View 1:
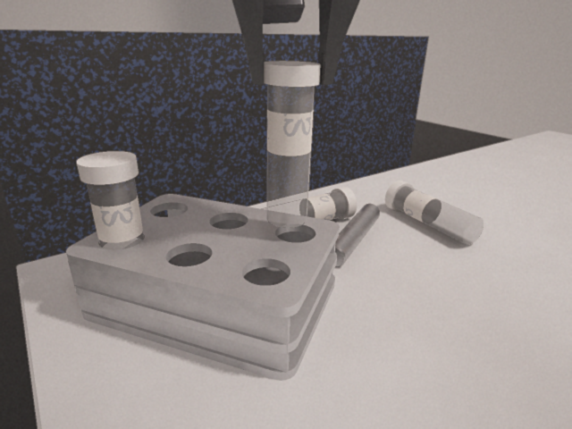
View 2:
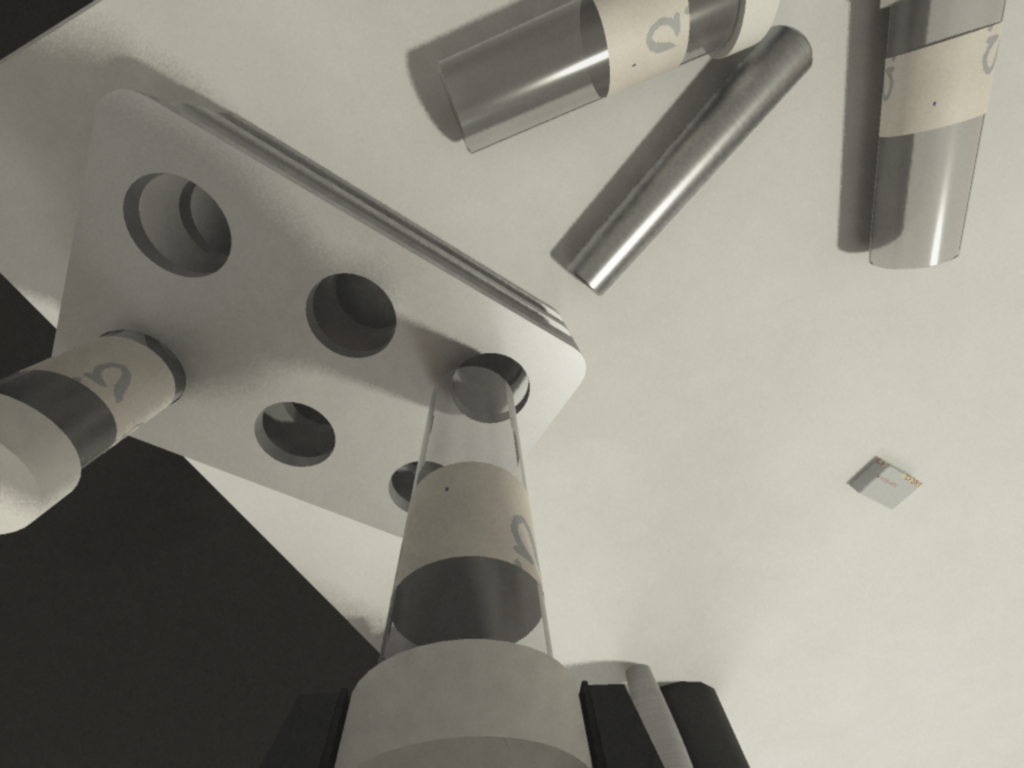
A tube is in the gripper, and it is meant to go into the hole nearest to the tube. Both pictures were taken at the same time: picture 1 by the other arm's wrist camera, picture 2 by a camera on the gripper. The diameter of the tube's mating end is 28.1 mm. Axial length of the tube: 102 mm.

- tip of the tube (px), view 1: [286, 219]
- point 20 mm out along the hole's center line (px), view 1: [296, 207]
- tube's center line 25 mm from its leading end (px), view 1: [287, 186]
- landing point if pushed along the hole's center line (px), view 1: [286, 233]
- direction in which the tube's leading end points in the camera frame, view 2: [-0.07, -0.46, 0.88]
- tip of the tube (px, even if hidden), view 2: [472, 402]
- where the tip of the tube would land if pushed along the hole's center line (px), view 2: [473, 388]
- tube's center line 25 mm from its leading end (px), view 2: [471, 445]
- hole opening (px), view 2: [490, 389]
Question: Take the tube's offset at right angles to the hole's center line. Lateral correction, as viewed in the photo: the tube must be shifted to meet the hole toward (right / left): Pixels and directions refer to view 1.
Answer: Right
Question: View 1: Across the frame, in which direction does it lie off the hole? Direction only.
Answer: left
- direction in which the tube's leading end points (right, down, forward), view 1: [-0.03, 0.90, 0.44]
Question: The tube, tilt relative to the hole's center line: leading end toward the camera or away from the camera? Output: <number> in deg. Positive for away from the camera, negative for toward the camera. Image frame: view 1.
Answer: +1
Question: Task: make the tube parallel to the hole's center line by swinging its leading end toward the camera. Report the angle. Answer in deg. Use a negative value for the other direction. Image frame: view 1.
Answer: +1
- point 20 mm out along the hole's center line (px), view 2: [491, 417]
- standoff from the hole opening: 10.6 mm
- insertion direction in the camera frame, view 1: [-0.02, 0.91, 0.42]
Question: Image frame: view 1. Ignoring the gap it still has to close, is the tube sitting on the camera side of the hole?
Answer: Yes
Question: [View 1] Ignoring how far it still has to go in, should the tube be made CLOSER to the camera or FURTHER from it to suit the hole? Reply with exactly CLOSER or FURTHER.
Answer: FURTHER
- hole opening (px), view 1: [295, 232]
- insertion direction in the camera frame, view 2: [-0.06, -0.45, 0.89]
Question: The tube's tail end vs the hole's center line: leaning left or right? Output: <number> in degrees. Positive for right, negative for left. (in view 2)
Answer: 0
